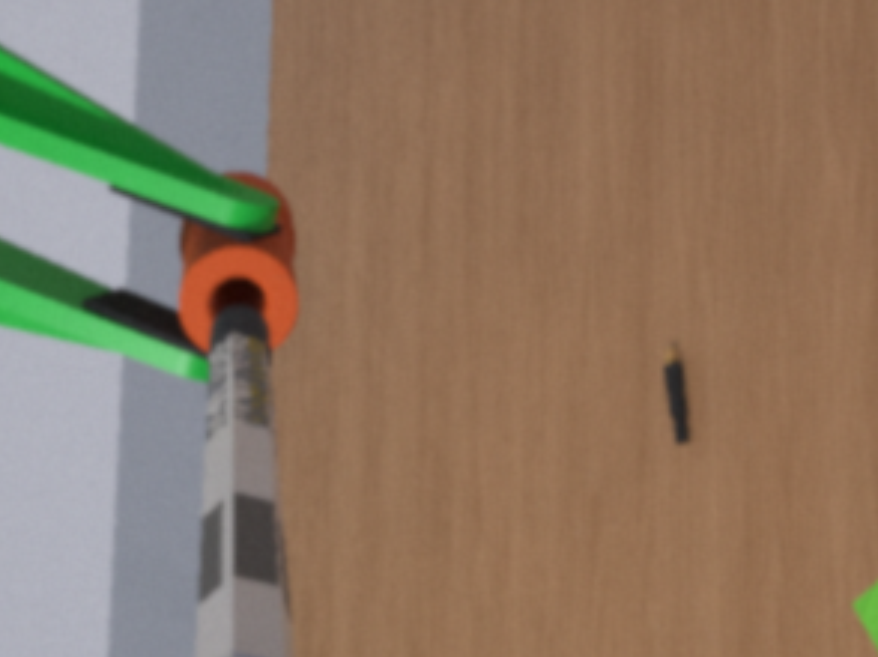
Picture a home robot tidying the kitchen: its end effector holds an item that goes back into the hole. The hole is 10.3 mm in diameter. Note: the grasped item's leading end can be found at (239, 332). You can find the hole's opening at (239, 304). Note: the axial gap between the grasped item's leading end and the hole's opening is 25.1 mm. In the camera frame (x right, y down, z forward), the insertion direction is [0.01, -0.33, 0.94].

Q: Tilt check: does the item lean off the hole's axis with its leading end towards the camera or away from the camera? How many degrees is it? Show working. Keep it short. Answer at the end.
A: If it were straight, the item would be seen about 19° from end-on
It's seen about 19° from end-on
Its back end leans 19 - 19 = 0°
Final answer: 0 deg

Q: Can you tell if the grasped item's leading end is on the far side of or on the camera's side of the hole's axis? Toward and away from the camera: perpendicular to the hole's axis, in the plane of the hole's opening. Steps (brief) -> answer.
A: Leading end at (239, 332), hole at (239, 304)
Gap along the axis ≈ 25.1 mm
Pushed straight in, it lands at (238, 288)
Its miss has a component of 16.4 px towards the camera
Scale that way ≈ 5.26 px/mm
Offset = 16.4 / 5.26 = 3.1 mm
Final answer: Camera's side
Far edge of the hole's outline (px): (239, 331)
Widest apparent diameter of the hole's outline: 57 px
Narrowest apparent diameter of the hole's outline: 54 px
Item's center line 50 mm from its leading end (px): (242, 457)
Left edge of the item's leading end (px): (216, 332)
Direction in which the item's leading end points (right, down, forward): [0.02, -0.33, 0.94]
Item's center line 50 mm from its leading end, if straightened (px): (242, 456)
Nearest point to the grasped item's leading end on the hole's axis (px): (240, 350)
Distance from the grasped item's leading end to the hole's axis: 3.1 mm
